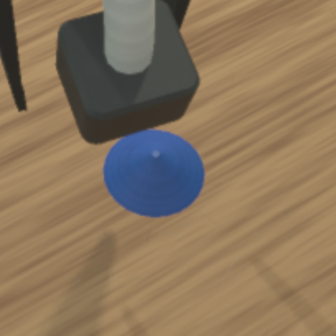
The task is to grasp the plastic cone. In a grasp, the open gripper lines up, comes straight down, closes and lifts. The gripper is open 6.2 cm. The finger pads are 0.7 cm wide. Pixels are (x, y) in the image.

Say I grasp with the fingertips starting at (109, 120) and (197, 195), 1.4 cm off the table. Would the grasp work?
No.
